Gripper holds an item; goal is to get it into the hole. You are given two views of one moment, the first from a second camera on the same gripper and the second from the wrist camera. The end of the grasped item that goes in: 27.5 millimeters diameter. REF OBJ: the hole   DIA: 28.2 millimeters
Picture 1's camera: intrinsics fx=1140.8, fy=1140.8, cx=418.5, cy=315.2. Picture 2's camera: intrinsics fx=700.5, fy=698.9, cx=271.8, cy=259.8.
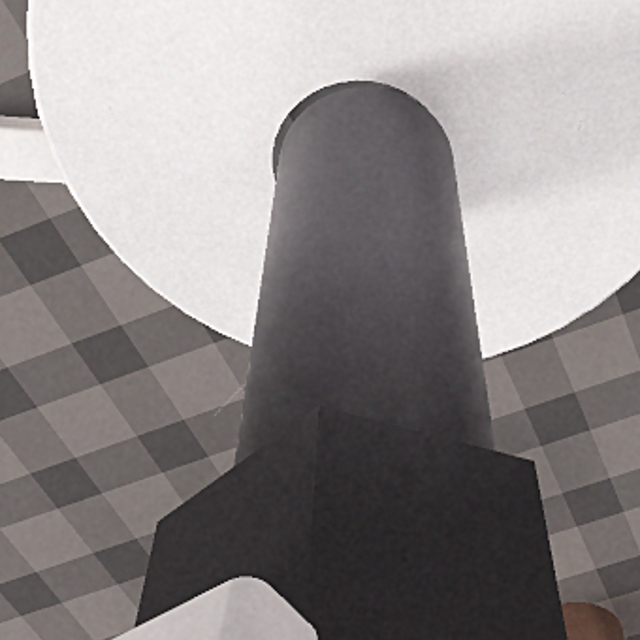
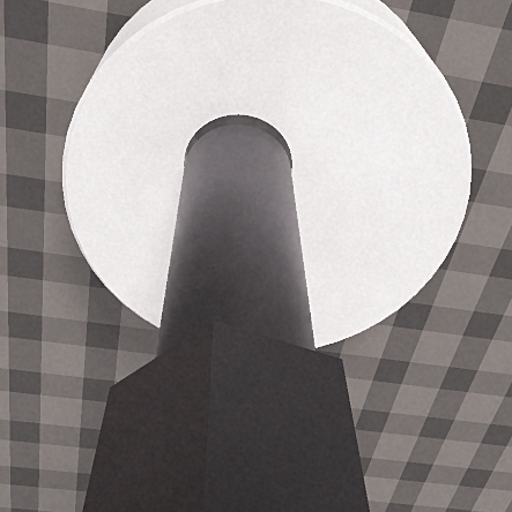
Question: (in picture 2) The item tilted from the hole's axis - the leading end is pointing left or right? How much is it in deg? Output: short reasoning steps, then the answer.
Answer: Leading end at (237, 171)
50 mm back along its center line: (236, 282)
If it were straight, that would be at (236, 282)
The difference has a component of 0.0 px left
At about 5.01 px/mm, that's 0.0 / 5.01 = 0.0 mm
Its back end leans asin(0.0 / 50) = 0° that way
So: 0 degrees
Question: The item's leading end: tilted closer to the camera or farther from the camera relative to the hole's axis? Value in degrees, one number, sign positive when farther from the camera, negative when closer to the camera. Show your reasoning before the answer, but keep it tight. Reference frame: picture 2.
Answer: If it were straight, the item would be seen about 26° from end-on
It's seen about 26° from end-on
Its back end leans 26 - 26 = 0°
So: 0
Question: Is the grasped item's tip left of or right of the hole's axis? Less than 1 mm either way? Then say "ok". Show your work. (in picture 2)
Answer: Leading end at (237, 171), hole at (238, 165)
Gap along the axis ≈ 1.1 mm
Pushed straight in, it lands at (237, 169)
Its miss has a component of 0.5 px left
Scale that way ≈ 3.85 px/mm
Offset = 0.5 / 3.85 = 0.1 mm
So: ok
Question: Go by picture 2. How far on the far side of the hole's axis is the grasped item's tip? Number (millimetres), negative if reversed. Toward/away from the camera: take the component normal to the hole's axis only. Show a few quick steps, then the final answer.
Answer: Picture 2: leading end at (237, 171), hole at (238, 165)
Picture 1: leading end at (366, 164), hole at (360, 163)
Let g be the gap along the axis, d the offset away from picture 2's camera, and s the offset to the right in picture 2
s ≈ -0.1 mm
In picture 2 it looks 1.4 mm out along the axis: 0.43 g + 0.9 d = 1.4
In picture 1 it looks 0.0 mm out along the axis: 0.44 g - 0.49 d - 0.75 s = 0.0
Solving: g = 1.0 mm, d = 1.1 mm
So: 1.1
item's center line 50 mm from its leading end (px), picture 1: (366, 344)
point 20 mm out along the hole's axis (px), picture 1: (359, 224)
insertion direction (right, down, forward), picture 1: [-0.04, -0.55, 0.83]
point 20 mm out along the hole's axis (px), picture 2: (238, 202)
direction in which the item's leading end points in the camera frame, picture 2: [-0.04, -0.55, 0.83]
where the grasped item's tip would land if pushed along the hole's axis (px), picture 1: (366, 161)
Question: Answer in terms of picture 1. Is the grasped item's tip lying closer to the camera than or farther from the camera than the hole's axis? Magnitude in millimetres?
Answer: closer, 0.5 mm
